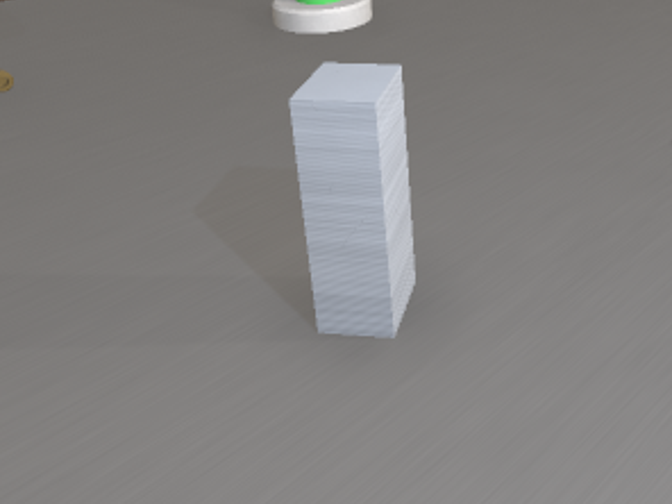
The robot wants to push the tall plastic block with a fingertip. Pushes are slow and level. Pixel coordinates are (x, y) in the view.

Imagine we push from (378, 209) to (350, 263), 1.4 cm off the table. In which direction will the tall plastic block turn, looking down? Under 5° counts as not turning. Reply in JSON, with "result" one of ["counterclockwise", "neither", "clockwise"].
{"result": "counterclockwise"}
